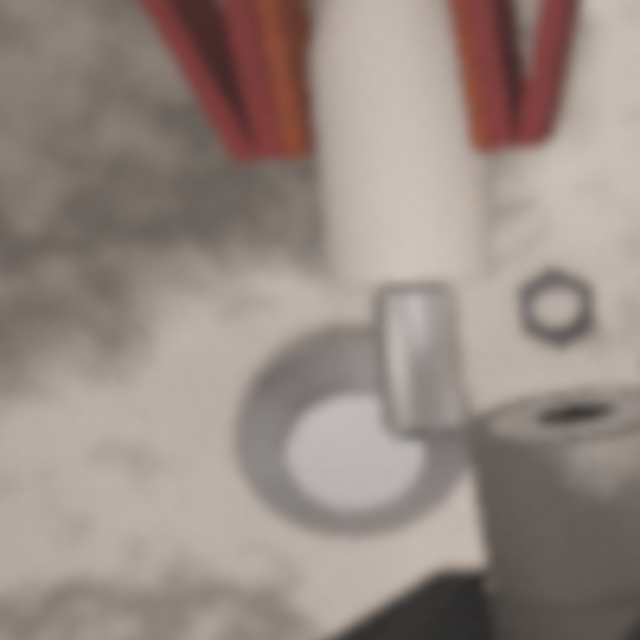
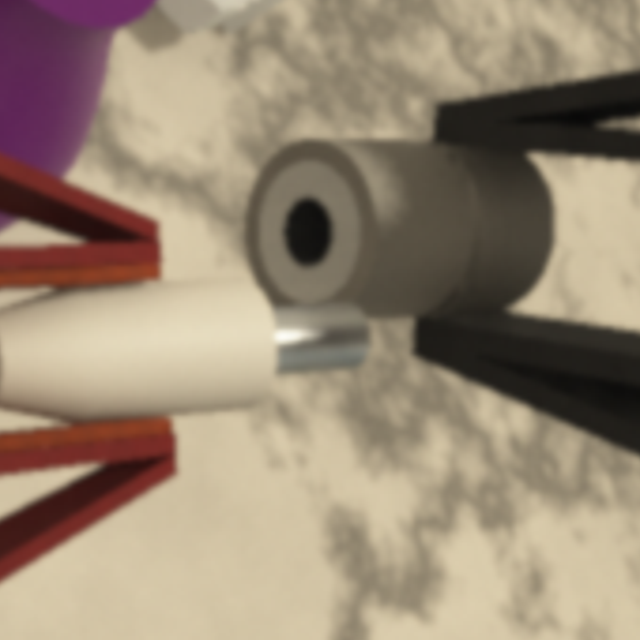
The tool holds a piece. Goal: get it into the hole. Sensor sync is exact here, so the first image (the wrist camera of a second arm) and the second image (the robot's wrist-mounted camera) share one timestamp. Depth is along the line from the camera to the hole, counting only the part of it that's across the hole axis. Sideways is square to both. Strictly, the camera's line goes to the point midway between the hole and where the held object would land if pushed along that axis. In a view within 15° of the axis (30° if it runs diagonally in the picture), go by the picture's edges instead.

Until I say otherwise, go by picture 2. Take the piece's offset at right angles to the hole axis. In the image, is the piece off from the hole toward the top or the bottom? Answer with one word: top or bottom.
bottom

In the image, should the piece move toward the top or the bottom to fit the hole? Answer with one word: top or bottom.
top

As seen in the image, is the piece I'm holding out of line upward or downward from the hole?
downward

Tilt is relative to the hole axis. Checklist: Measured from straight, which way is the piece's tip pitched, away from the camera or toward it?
The tip is pitched 12° toward the camera.

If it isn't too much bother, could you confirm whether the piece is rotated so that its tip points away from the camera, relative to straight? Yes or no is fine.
No

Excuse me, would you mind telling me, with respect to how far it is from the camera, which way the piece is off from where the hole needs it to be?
Too near the camera
